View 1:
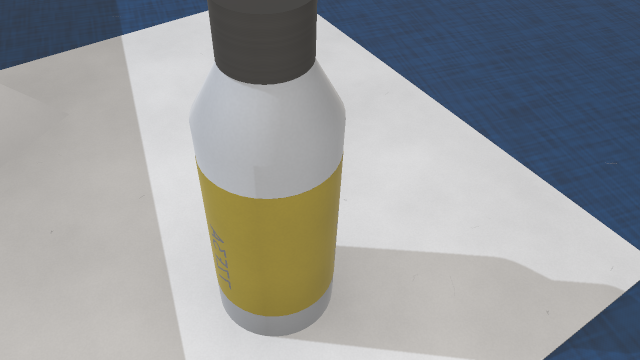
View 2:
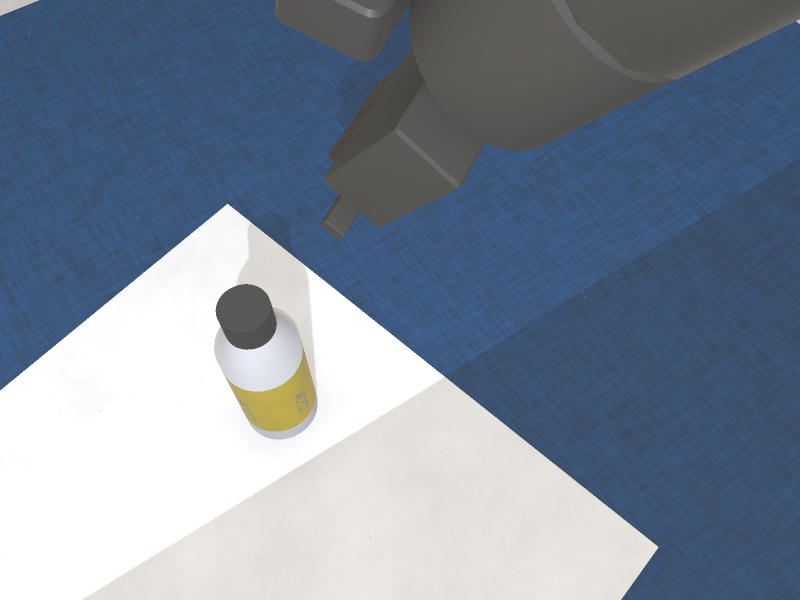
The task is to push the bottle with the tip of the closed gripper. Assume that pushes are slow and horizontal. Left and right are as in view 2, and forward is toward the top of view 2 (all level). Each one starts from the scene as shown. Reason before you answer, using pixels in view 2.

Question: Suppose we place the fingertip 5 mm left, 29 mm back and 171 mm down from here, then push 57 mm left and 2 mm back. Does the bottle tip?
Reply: Center of mass: [267, 369]
Path: [360, 363] to [271, 365]
The push is 27 mm up, and the edge of the base is 24 mm past the center of mass.
Tipping takes table friction over about 0.9, and most tables have less.
Answer: No

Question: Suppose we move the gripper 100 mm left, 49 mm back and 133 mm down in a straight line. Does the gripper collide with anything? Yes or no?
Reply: Path of the gripper's tip: [352, 152] to [192, 368]
Height above the table: 198 mm to 65 mm
After 84 mm, a finger hits the bottle at [263, 291].
Answer: Yes

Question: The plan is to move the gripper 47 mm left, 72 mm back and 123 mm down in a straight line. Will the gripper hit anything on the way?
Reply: Path of the gripper's tip: [352, 152] to [279, 398]
Height above the table: 198 mm to 75 mm
After 121 mm, a finger hits the bottle at [283, 345].
Answer: Yes.
